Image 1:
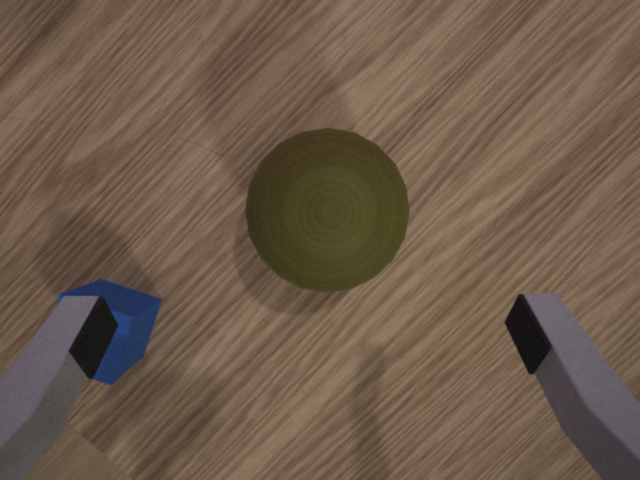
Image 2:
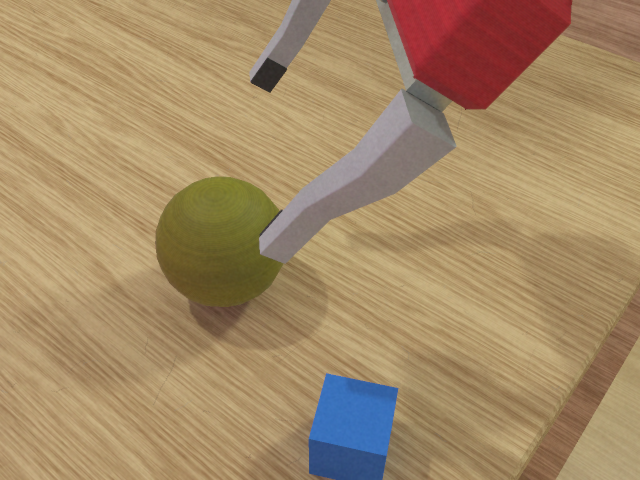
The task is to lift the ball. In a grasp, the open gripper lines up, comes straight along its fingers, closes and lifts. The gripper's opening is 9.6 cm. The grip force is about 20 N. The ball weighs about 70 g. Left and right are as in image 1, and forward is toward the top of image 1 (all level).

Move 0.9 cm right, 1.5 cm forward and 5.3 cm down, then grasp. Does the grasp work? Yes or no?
Yes

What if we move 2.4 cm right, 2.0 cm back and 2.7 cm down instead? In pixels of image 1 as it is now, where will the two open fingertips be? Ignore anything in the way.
(238, 347) and (538, 344)
